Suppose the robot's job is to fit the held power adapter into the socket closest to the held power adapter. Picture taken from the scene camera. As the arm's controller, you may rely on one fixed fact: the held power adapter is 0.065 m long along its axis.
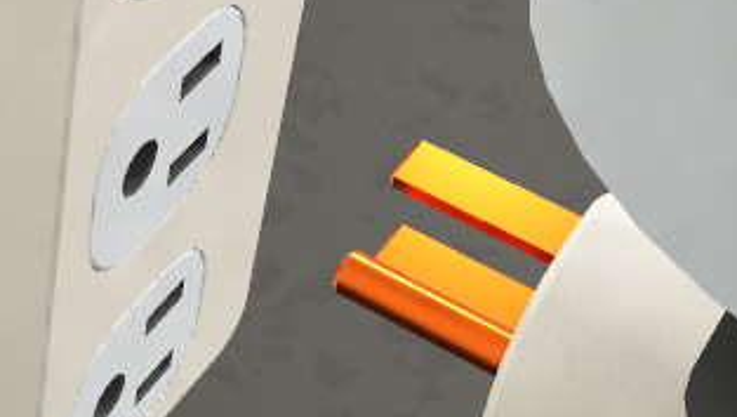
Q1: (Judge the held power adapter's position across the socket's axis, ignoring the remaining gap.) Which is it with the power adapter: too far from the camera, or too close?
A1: Too close to the camera, 1.5 mm.
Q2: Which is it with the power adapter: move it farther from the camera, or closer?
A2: Move it farther from the camera, 1.5 mm.
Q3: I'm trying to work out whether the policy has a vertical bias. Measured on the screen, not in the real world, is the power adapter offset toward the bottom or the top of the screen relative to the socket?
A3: Top
